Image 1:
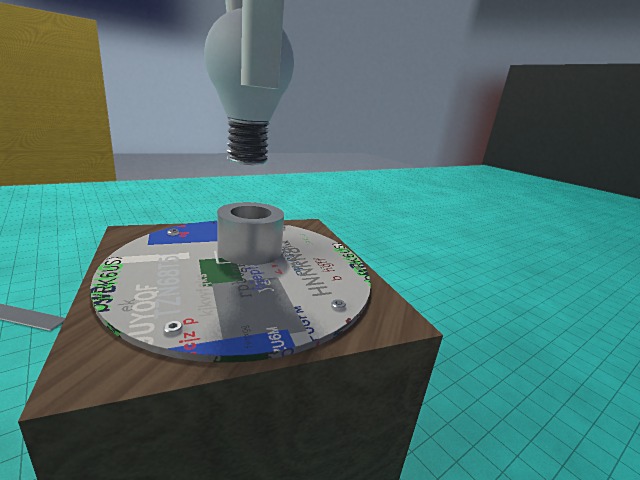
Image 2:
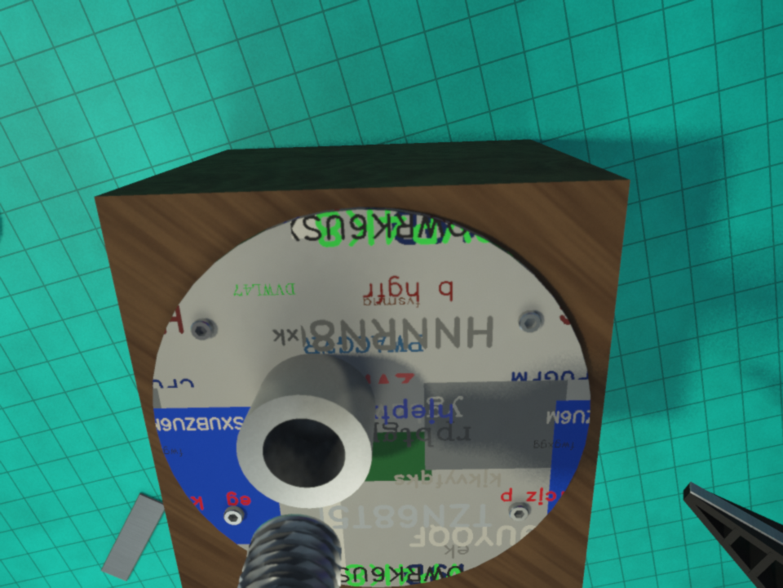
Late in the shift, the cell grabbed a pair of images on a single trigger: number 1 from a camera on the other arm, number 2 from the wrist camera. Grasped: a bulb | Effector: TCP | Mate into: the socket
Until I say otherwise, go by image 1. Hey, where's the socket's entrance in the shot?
[251, 212]
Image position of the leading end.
[247, 160]
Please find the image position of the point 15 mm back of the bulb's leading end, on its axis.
[248, 122]
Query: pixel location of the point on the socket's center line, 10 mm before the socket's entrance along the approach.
[251, 190]
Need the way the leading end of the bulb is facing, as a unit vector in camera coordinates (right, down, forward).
[-0.11, 0.90, 0.43]
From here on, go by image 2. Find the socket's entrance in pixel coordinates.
[304, 454]
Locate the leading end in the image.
[296, 547]
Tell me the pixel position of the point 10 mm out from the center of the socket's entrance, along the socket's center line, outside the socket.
[295, 485]
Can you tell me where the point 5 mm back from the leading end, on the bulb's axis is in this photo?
[292, 570]
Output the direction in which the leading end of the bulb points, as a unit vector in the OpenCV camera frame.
[-0.03, -0.36, 0.93]
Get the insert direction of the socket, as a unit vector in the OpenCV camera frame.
[0.02, -0.35, 0.94]
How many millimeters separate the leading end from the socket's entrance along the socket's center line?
24 mm
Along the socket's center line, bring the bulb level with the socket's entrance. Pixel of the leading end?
[315, 464]
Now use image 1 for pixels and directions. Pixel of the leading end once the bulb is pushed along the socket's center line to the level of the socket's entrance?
[246, 213]
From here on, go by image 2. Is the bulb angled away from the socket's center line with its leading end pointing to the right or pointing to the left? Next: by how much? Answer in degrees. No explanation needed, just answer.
3° left
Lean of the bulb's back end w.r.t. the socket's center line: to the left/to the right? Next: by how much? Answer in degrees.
3° right
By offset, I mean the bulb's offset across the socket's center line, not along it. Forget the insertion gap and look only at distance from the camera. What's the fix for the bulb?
Move it toward the camera.
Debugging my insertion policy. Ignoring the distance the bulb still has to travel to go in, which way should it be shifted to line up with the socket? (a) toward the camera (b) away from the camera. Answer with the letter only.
a
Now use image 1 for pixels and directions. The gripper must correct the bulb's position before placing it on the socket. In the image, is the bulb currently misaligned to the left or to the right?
To the left
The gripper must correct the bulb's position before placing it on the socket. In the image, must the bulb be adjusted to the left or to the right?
To the right
